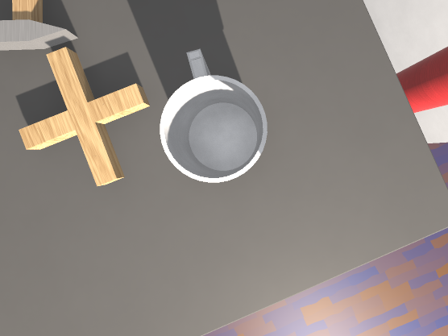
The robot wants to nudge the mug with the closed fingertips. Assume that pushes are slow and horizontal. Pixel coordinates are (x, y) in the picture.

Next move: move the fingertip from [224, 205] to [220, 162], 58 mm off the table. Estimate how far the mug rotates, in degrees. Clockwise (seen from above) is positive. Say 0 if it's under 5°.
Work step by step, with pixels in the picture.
In the picture, it goes mostly up.
The center of mass is at [218, 128].
The push's line passes through the center of mass.
Pushing up, through the center of mass, slides it with almost no turn.
Answer: 0
